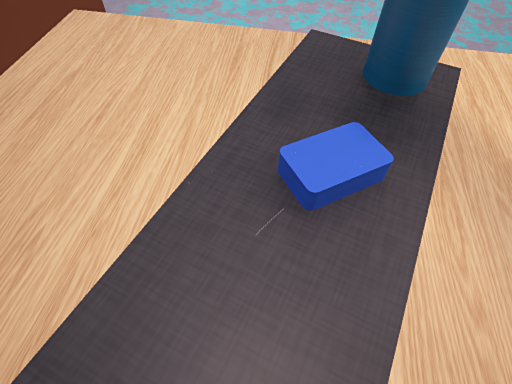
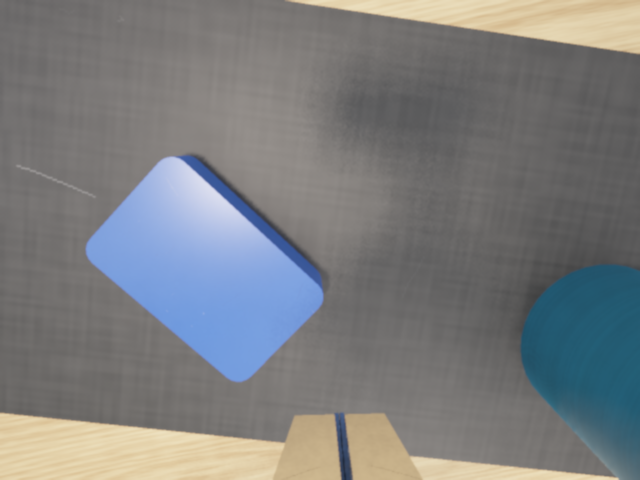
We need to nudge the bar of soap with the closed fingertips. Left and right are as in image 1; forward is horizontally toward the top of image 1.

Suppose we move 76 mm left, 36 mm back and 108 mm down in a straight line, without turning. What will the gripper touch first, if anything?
Nothing
